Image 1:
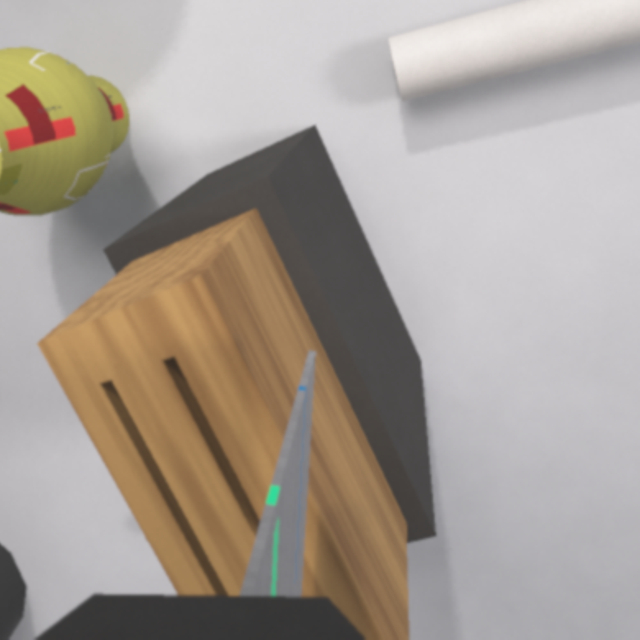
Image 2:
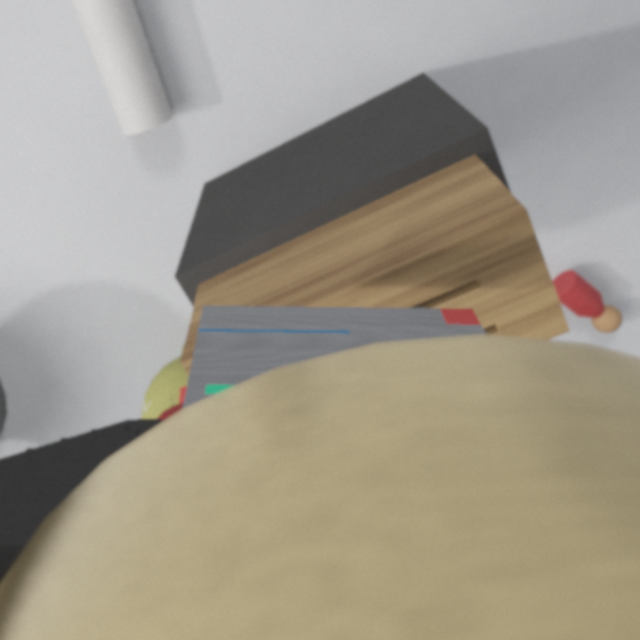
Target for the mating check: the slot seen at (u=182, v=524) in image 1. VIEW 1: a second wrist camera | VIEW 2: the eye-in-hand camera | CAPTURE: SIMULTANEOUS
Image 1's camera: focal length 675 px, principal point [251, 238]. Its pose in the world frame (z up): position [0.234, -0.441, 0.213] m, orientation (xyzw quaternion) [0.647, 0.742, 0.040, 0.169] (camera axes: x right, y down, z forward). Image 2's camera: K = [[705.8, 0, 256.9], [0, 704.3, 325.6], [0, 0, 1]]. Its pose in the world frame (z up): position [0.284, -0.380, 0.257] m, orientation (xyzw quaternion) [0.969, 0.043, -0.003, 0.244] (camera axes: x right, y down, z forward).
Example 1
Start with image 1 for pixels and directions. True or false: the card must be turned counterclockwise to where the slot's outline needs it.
True
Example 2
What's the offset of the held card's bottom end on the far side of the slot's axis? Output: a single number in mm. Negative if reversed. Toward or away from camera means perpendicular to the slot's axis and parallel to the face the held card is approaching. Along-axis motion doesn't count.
-15.0
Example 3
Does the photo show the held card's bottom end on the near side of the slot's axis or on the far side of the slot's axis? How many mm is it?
15.0 mm to the near side
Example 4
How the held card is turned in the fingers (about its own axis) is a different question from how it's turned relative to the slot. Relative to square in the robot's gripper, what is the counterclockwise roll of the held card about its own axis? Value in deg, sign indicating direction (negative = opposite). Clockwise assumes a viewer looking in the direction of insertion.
-0.9
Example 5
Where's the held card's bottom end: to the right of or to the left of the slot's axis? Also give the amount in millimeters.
17.3 mm right
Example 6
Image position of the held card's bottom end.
[303, 518]
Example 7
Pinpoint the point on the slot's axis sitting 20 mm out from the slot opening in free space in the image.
[140, 623]
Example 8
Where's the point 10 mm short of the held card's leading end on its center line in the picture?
[292, 568]
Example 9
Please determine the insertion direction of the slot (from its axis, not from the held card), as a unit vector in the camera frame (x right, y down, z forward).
[0.20, -0.28, 0.94]
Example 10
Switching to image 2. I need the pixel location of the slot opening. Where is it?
[377, 376]
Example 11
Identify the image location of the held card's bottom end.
[337, 308]
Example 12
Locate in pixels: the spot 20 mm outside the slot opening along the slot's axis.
[389, 430]
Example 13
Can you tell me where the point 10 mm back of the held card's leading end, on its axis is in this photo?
[341, 332]
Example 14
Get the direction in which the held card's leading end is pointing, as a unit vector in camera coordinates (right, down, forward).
[0.02, -0.48, 0.88]
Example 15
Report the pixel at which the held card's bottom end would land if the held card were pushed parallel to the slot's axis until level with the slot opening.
[334, 294]
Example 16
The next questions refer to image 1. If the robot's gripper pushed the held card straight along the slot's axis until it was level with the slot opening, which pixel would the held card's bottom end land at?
[308, 488]
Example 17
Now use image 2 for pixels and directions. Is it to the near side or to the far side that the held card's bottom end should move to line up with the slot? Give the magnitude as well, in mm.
22.2 mm to the far side
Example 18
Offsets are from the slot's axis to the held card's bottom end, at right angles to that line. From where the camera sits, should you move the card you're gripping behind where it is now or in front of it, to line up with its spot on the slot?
Behind
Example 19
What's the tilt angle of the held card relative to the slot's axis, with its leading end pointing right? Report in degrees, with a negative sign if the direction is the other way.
-0.1
